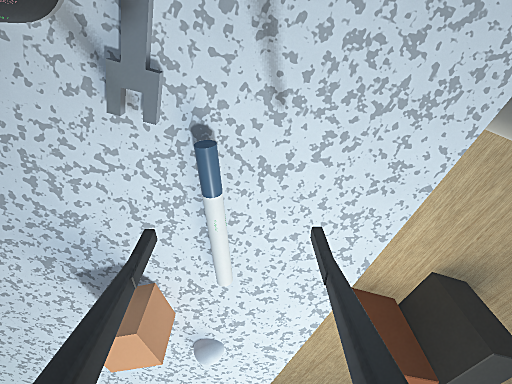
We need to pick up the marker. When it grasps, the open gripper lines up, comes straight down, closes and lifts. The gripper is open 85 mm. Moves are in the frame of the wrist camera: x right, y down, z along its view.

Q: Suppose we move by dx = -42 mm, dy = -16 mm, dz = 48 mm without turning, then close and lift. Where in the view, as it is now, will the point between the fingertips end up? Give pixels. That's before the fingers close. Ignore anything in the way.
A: (182, 200)

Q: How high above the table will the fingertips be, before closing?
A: 21 mm

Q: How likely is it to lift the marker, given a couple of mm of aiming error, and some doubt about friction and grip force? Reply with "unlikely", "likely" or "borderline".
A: unlikely

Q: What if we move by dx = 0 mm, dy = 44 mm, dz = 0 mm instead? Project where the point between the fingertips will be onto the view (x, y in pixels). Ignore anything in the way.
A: (234, 312)

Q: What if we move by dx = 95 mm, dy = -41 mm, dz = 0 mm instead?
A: (405, 159)

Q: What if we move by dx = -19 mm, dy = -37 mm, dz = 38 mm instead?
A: (211, 172)

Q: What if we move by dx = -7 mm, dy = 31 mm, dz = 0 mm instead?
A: (221, 288)
